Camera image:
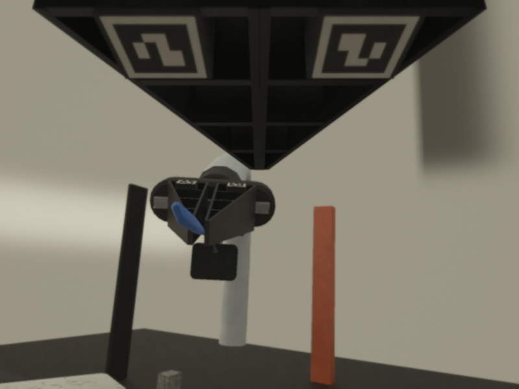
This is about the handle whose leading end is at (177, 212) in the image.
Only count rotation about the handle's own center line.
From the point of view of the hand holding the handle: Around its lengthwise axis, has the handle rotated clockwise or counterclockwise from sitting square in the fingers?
clockwise
